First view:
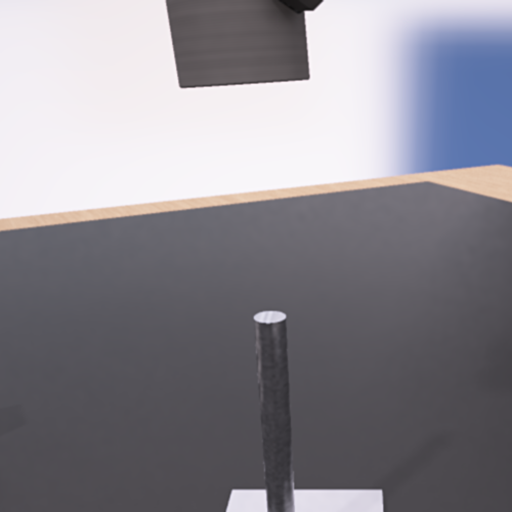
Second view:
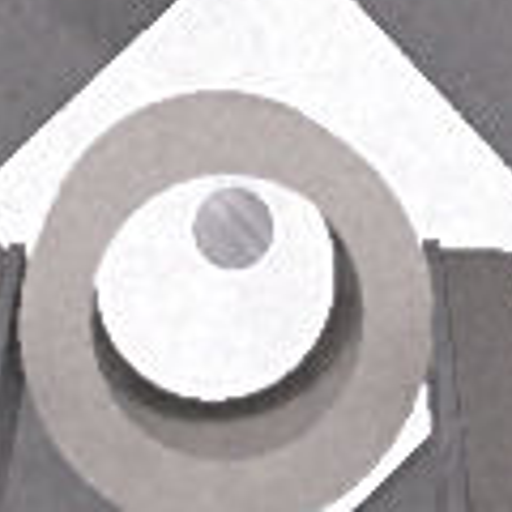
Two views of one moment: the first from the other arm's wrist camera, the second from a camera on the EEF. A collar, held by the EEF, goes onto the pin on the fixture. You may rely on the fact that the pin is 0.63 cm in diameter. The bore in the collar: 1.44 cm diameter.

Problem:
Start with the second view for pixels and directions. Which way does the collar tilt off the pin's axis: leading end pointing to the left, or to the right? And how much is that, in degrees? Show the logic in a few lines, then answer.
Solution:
Leading end at (215, 273)
20 mm back along its center line: (227, 315)
If it were straight, that would be at (201, 325)
The difference has a component of 25.2 px to the right
At about 18.93 px/mm, that's 25.2 / 18.93 = 1.3 mm
Its rear end leans asin(1.3 / 20) = 4° that way, so its leading end points to the left
=> left, 4 degrees
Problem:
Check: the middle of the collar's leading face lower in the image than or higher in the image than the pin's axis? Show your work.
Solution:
Leading end at (215, 273), pin at (233, 228)
Gap along the axis ≈ 42.4 mm
Pushed straight on, it lands at (234, 198)
Its miss has a component of 30.0 px toward the top of the picture
Scale that way ≈ 13.39 px/mm
Offset = 30.0 / 13.39 = 2.2 mm
=> higher
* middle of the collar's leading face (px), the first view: (245, 84)
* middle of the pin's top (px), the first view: (269, 316)
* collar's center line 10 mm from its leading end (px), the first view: (237, 16)
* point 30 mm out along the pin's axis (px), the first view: (260, 159)
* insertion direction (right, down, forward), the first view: [-0.01, 0.90, 0.44]
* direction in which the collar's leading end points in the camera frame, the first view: [0.06, 0.91, 0.41]
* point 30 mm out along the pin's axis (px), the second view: (220, 283)
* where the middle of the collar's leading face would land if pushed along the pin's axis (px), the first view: (260, 319)
